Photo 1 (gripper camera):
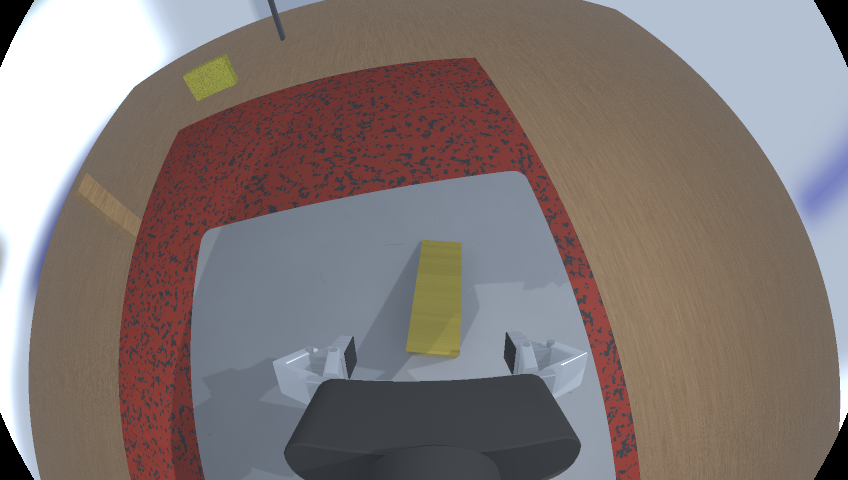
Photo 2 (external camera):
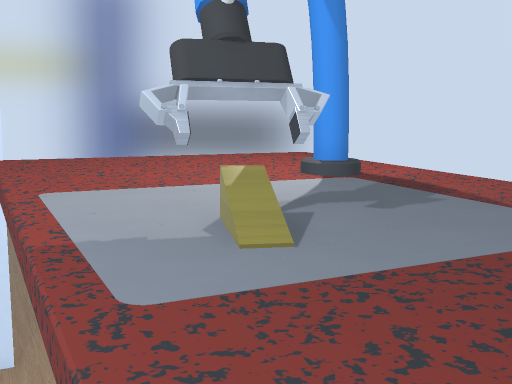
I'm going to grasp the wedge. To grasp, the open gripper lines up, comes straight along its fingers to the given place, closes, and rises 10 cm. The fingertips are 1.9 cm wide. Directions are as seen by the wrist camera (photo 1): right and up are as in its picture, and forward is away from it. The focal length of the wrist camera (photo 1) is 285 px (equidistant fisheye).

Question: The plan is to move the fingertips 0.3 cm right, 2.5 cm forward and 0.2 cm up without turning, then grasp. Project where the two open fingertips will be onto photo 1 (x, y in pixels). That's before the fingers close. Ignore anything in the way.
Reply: [367, 334] and [499, 330]

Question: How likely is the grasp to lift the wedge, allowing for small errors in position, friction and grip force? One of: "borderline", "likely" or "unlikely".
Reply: borderline
